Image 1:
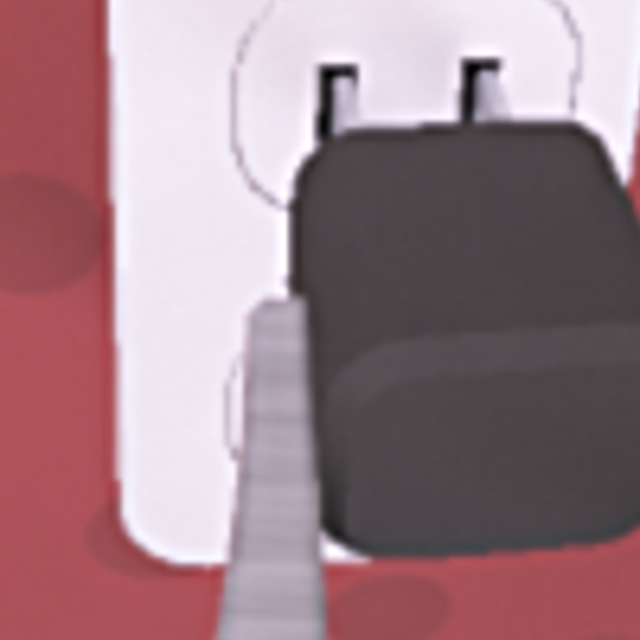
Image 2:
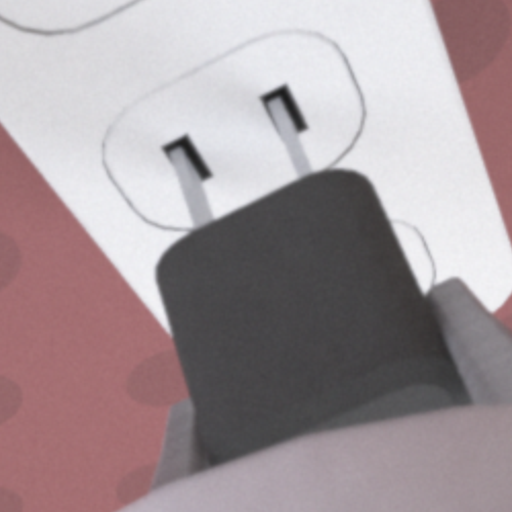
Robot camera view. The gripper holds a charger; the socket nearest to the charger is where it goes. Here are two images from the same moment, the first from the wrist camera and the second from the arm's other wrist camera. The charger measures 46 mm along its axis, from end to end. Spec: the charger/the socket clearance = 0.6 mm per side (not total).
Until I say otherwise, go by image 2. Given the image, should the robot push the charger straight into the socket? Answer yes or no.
Yes. It's lined up and straight, so push it straight in.
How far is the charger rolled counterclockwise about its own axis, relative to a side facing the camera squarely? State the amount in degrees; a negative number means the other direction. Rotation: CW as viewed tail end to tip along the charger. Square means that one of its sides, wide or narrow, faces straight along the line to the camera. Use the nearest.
7
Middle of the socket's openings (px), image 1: [407, 101]
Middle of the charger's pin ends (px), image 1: [413, 102]
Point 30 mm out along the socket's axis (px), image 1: [466, 313]
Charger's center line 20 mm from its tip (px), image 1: [450, 235]
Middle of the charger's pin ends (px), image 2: [232, 140]
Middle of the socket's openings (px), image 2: [235, 137]
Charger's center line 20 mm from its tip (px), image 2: [279, 263]
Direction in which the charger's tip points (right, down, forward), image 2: [-0.23, -0.79, 0.57]
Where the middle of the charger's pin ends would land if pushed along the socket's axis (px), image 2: [232, 139]
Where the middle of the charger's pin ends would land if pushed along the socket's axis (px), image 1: [412, 101]
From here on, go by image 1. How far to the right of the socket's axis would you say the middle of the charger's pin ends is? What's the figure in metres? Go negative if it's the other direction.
0.000
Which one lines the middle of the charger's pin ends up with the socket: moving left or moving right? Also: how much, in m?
0.000 m
